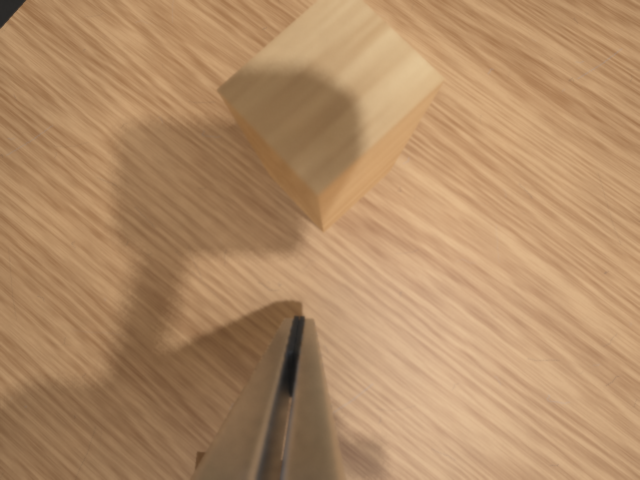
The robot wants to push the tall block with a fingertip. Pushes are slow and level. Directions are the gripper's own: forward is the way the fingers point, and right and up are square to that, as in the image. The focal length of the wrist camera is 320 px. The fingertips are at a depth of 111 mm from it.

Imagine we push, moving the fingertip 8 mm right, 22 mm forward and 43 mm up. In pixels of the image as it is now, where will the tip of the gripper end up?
(324, 201)

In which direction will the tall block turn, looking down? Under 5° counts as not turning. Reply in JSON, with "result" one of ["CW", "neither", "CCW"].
{"result": "neither"}
